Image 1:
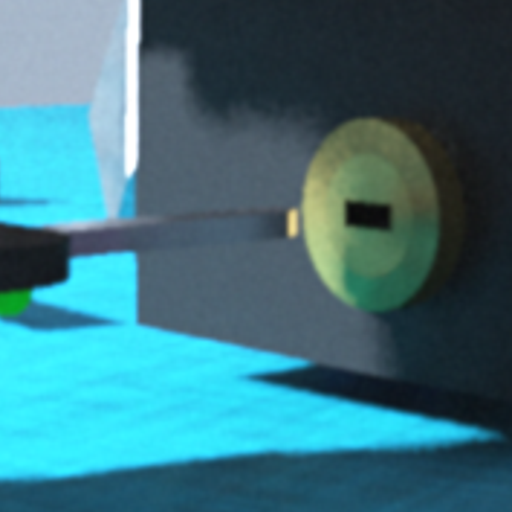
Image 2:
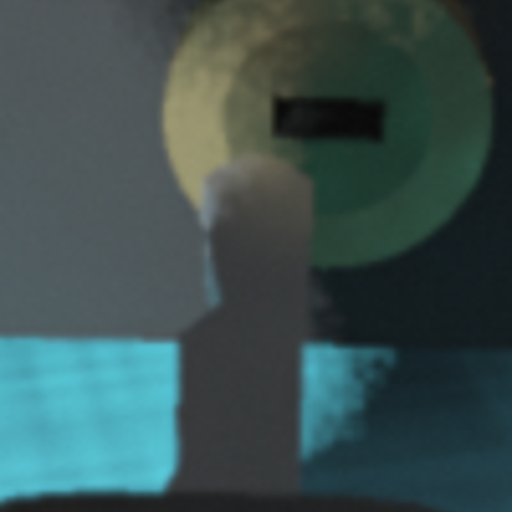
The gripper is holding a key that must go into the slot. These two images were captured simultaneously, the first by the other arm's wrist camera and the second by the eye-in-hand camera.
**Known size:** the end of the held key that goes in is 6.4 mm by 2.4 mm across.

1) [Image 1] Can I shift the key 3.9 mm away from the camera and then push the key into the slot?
No. That move goes the wrong way. Move the key 3.9 mm towards the camera. Then push it straight in.
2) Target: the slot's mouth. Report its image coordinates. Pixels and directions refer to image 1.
[368, 215]
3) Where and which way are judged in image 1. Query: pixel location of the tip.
[289, 220]
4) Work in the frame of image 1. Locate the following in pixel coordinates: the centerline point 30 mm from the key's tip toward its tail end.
[37, 242]
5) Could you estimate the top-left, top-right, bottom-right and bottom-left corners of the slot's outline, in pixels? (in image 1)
[344, 199], [392, 204], [391, 232], [344, 226]
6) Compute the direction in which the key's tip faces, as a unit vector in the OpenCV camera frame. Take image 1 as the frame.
[0.59, -0.04, 0.81]
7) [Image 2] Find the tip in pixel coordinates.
[255, 175]
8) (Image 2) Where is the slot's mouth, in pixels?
[328, 118]
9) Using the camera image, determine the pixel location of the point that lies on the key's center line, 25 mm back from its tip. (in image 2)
[228, 431]
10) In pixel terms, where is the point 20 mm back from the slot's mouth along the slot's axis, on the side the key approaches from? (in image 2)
[322, 288]
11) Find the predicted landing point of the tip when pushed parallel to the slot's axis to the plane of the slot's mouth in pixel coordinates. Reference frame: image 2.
[261, 121]
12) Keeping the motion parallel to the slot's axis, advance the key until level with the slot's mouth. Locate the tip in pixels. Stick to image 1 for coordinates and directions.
[340, 215]
